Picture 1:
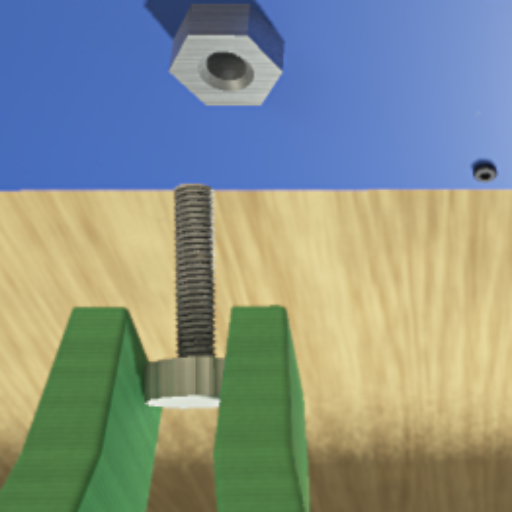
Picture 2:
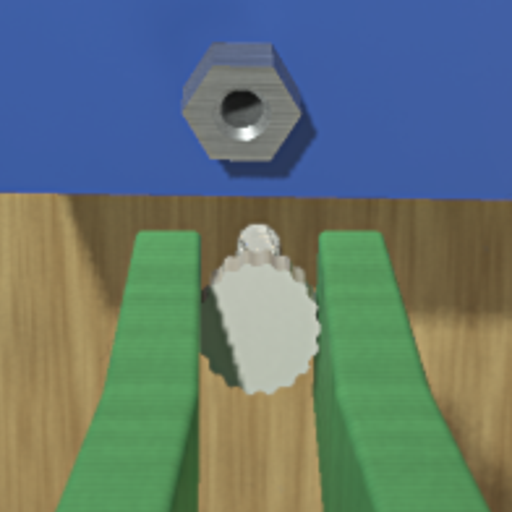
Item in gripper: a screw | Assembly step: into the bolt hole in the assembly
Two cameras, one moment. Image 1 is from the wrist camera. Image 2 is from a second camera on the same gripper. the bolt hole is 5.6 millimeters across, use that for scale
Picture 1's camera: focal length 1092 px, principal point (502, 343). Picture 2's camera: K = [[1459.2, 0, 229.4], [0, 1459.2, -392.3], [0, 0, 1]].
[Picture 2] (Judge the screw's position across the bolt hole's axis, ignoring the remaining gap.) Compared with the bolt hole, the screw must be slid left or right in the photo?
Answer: Left
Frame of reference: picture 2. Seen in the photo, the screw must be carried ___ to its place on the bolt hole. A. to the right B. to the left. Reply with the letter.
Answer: B
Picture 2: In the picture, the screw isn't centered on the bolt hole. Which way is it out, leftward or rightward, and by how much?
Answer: Rightward, 2 mm
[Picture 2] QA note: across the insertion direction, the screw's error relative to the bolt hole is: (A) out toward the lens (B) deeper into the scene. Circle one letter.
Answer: B
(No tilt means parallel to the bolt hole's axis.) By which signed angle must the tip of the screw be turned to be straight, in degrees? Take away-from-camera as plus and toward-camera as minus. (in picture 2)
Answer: -20.3°
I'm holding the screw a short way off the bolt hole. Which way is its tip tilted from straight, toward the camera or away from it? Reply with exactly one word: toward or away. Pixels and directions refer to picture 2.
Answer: away
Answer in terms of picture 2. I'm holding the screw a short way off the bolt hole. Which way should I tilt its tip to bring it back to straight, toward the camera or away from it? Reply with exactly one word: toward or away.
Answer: toward
